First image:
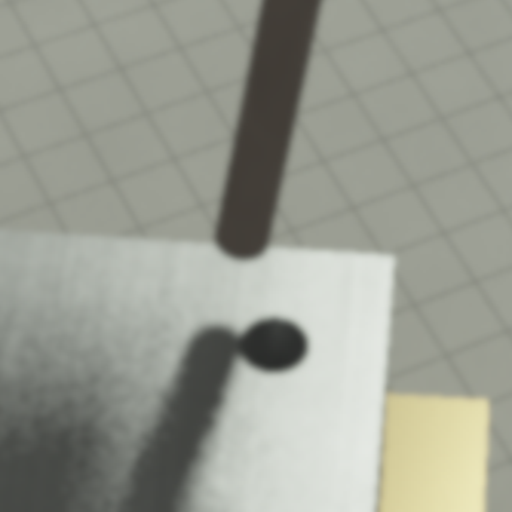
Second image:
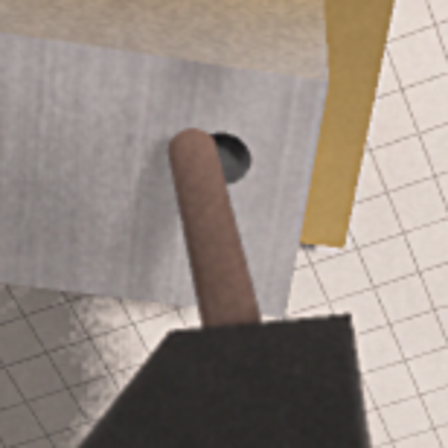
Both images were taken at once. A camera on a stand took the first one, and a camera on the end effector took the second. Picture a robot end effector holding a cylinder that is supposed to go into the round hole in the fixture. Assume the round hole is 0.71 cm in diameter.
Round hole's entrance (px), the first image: (274, 345)
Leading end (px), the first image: (241, 240)
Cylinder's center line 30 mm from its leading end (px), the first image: (288, 18)
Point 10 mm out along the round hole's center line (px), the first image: (274, 282)
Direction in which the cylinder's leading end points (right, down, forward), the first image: [-0.19, 0.72, 0.67]
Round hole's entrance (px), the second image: (221, 159)
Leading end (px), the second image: (192, 150)
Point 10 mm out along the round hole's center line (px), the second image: (218, 199)
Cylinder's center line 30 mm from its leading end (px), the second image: (221, 278)
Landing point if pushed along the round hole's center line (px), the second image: (196, 114)
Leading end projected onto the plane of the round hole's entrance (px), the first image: (241, 299)

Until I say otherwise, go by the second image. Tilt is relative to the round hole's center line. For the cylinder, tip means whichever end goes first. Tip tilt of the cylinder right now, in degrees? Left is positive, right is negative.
+8.0°

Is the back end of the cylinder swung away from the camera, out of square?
No

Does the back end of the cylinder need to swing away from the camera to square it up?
Yes

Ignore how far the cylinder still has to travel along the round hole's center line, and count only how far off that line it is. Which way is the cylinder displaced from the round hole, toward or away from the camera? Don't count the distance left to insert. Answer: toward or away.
toward

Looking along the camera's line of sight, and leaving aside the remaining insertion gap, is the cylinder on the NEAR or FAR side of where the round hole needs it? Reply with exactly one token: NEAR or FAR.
NEAR
